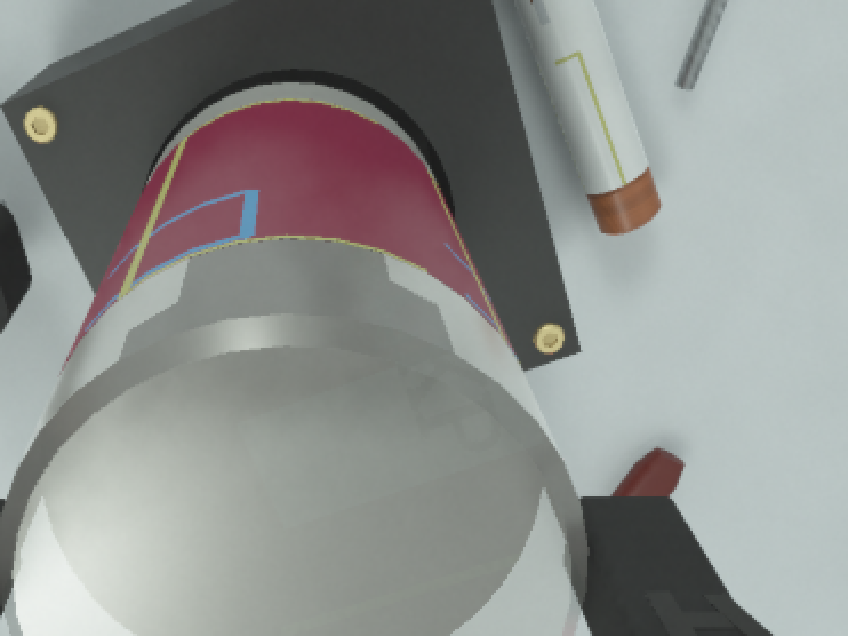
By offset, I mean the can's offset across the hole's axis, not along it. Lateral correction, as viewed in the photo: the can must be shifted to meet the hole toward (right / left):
Right
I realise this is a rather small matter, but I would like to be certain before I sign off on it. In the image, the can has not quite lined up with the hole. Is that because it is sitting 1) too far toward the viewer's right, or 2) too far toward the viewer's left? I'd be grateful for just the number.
2
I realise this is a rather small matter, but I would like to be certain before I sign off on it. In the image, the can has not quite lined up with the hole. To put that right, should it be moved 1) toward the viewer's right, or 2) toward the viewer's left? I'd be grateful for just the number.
1
